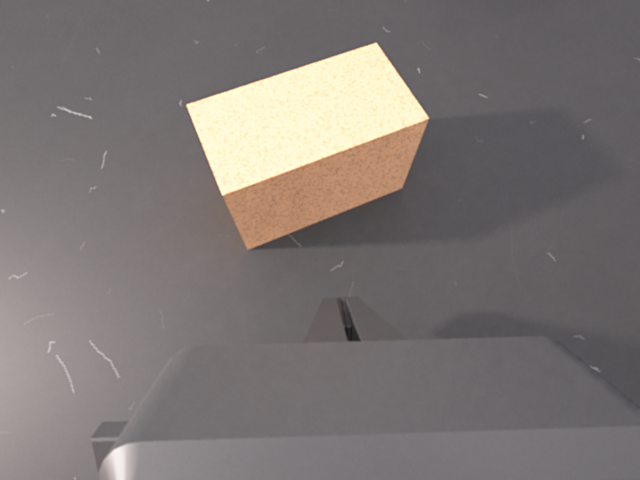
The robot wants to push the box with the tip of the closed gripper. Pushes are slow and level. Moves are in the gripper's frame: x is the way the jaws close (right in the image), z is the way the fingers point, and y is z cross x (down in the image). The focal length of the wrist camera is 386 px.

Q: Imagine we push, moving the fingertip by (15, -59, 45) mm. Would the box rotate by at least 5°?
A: Yes.

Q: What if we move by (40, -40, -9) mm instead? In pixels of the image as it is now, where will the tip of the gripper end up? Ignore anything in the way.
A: (451, 216)

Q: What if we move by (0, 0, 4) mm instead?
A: (340, 306)
